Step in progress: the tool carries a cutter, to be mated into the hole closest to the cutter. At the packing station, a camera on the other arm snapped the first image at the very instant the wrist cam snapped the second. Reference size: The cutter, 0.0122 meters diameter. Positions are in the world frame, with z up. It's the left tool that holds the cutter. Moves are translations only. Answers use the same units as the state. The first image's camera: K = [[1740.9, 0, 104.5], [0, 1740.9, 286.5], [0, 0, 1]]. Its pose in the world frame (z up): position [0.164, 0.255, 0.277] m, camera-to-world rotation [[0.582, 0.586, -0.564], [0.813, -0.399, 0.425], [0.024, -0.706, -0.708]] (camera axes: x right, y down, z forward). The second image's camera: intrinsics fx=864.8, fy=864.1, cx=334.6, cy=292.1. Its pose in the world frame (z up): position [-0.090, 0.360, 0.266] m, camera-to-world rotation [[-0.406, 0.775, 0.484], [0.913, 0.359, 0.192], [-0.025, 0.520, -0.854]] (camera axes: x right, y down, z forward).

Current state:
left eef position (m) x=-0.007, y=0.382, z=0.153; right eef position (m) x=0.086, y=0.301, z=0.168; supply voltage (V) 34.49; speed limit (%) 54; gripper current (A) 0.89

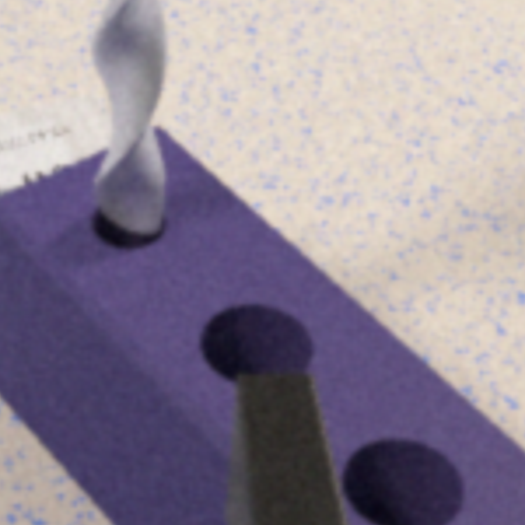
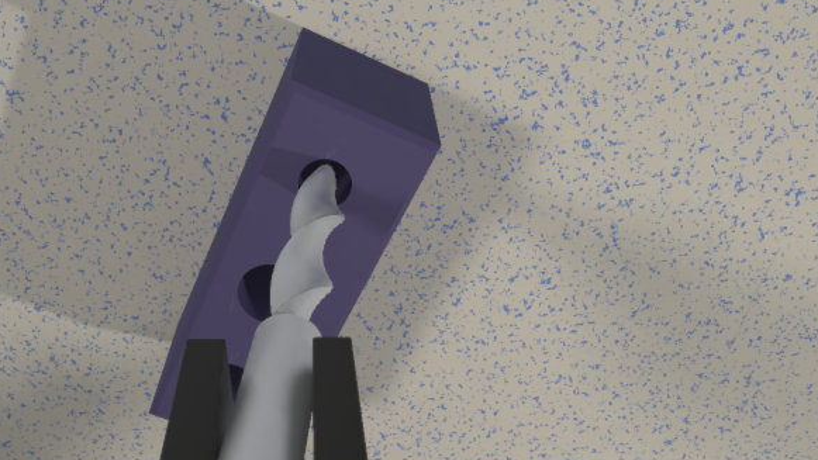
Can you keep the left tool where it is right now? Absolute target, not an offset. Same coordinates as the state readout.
x=-0.007, y=0.382, z=0.153
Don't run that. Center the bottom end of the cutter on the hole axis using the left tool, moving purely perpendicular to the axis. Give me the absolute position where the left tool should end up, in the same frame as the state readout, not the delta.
x=-0.007, y=0.382, z=0.153
